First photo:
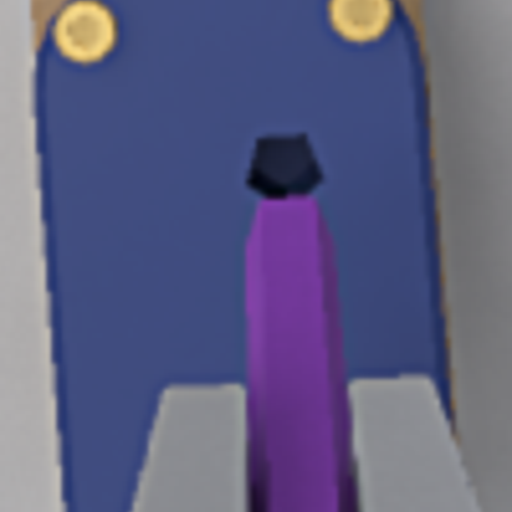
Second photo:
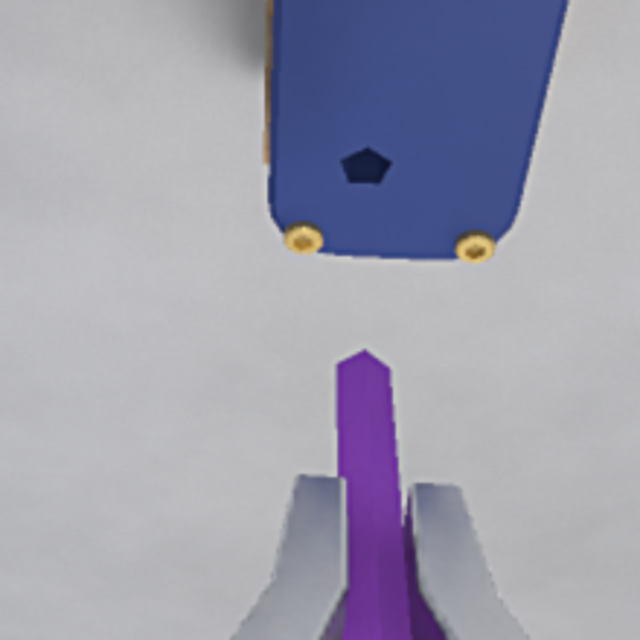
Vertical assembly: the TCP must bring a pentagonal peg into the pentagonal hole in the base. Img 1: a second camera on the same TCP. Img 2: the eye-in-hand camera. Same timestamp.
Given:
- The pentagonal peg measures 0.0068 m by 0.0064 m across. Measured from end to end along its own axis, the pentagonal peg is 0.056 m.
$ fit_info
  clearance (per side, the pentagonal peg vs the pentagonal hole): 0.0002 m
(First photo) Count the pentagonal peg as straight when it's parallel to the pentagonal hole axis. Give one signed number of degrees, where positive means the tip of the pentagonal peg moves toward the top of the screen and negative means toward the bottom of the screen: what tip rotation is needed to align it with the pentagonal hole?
-20
